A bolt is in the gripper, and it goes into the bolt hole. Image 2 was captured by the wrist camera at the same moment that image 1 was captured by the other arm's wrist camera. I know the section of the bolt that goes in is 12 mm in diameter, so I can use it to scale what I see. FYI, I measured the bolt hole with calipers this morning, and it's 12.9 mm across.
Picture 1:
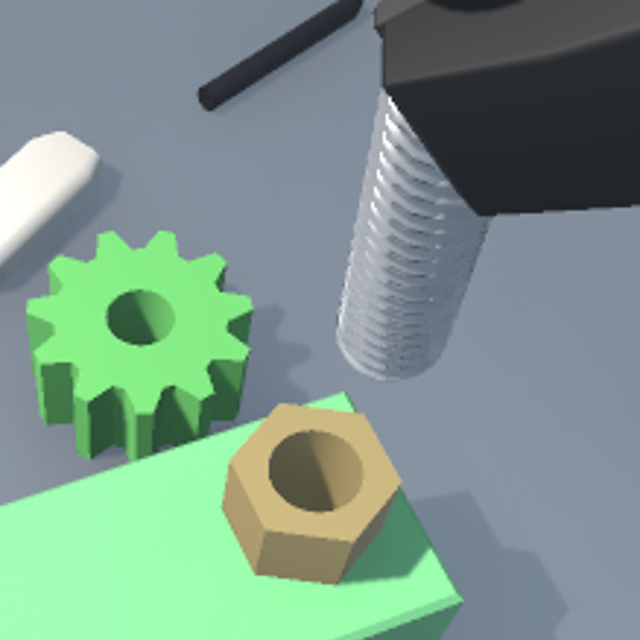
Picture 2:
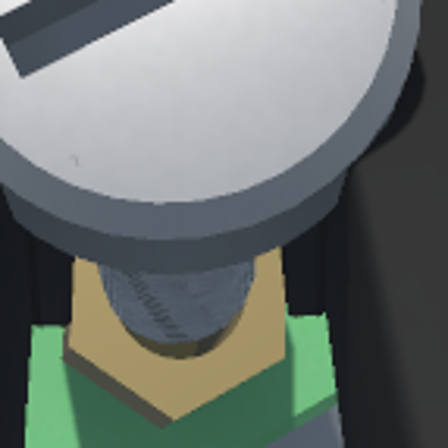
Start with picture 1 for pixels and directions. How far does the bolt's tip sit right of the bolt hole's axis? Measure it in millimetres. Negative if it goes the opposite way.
3.5
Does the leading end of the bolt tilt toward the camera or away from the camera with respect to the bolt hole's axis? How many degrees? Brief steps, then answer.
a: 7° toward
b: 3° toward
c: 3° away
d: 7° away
If it were straight, the bolt would be seen about 41° from end-on
It's seen about 34° from end-on
Its upper end leans 41 - 34 = 7° toward the camera, so its leading end points away from the camera
So: d
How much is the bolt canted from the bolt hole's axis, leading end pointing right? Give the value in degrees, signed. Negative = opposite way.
2
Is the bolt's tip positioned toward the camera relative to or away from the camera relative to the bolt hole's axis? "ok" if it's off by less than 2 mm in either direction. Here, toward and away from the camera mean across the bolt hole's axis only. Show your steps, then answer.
Leading end at (390, 334), bolt hole at (315, 470)
Gap along the axis ≈ 32.7 mm
Pushed straight in, it lands at (334, 498)
Its miss has a component of 21.1 px toward the camera
Scale that way ≈ 6.39 px/mm
Offset = 21.1 / 6.39 = 3.3 mm
So: toward
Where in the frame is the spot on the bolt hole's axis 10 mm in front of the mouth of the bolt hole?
(329, 426)
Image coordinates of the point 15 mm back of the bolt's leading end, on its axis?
(416, 242)
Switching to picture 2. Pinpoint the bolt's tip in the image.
(176, 263)
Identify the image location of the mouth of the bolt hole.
(179, 286)
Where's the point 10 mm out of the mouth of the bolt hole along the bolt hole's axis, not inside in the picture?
(192, 270)
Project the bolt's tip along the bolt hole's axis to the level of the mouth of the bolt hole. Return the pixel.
(137, 315)
